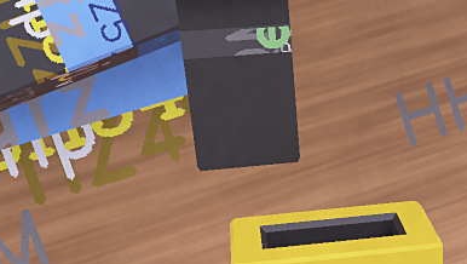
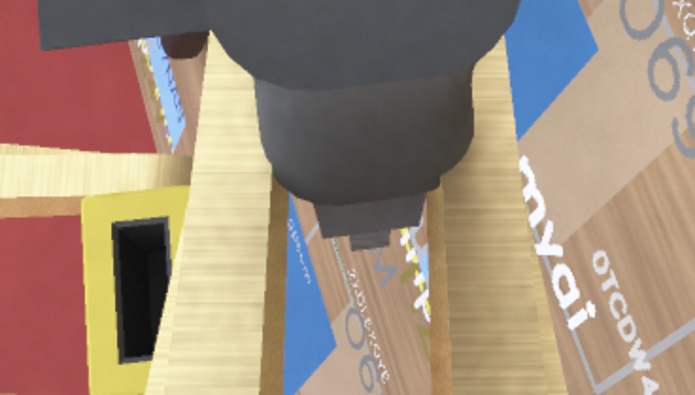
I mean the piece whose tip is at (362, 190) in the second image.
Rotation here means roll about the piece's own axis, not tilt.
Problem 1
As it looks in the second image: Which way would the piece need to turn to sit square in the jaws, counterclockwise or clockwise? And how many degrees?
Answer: clockwise, 7.2°
